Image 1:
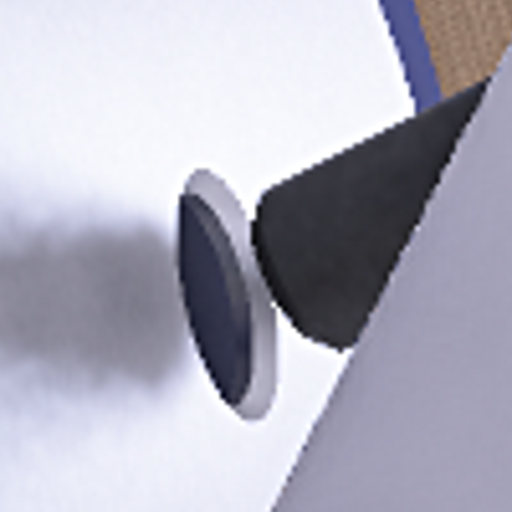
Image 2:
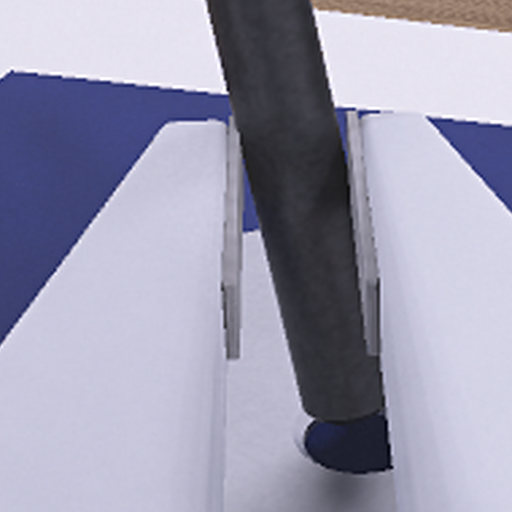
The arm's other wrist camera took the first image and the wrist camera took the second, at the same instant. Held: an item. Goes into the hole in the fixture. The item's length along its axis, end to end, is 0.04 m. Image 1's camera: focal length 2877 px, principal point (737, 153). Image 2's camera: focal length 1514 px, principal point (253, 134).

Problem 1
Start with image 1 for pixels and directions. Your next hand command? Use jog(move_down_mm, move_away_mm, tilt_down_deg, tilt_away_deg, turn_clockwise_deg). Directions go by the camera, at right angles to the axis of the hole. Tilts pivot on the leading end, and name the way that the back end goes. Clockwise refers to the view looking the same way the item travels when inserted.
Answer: jog(0.1, 1.2, 13, -1, 0)
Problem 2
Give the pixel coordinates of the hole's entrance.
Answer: (229, 294)
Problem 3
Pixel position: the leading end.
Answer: (286, 280)
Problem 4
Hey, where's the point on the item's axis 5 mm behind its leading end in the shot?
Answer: (382, 231)
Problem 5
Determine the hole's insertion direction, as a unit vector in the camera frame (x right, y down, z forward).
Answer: [-0.96, 0.22, 0.16]
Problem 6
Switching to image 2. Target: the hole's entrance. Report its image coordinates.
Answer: (360, 430)
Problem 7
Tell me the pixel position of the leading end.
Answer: (351, 406)
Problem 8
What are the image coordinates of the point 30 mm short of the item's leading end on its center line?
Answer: (275, 76)
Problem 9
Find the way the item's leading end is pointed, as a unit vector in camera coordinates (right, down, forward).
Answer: [0.22, 0.93, 0.28]
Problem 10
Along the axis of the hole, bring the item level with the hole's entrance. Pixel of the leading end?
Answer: (352, 437)
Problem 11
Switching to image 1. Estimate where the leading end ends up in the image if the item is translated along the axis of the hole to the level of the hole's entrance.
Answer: (220, 295)
